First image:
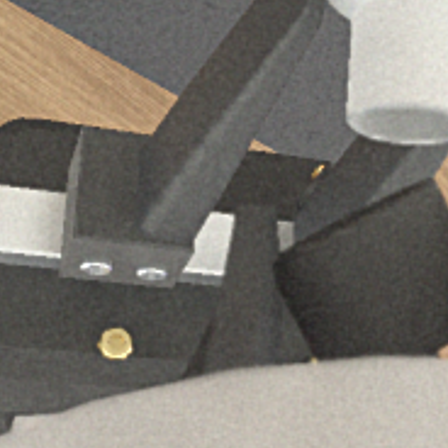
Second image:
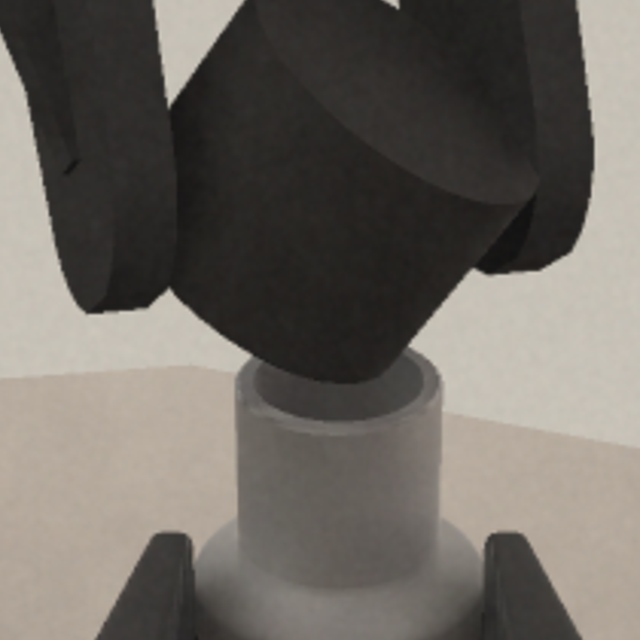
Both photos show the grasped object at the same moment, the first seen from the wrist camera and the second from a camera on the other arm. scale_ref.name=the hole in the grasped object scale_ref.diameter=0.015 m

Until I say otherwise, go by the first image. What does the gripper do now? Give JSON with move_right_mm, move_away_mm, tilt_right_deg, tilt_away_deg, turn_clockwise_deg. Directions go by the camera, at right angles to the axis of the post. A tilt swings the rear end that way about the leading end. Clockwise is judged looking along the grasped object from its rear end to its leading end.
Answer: {"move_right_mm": 5.8, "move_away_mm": -2.2, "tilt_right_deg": -30, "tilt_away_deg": -18, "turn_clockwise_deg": 0}
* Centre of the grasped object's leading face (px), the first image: (349, 219)
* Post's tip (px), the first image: (410, 125)
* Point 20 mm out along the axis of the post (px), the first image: (401, 318)
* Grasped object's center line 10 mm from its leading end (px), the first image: (393, 305)
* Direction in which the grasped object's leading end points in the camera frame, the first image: [-0.45, -0.89, -0.09]
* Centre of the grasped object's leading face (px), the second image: (259, 267)
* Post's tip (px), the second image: (338, 379)
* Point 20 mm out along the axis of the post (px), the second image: (338, 78)
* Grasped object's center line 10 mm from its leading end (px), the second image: (354, 143)
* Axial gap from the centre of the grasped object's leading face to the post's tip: 9.7 mm
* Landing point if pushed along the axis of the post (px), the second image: (261, 410)
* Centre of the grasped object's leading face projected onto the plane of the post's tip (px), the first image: (354, 129)

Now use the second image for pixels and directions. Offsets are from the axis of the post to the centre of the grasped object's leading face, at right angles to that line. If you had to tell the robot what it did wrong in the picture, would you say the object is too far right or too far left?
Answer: I'd say it's too far left.
